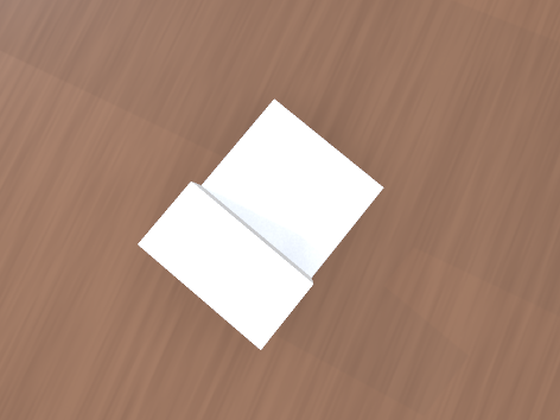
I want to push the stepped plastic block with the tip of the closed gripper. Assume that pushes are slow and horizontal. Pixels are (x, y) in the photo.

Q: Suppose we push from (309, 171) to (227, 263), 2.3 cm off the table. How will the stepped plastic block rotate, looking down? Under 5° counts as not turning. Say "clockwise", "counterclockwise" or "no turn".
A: no turn
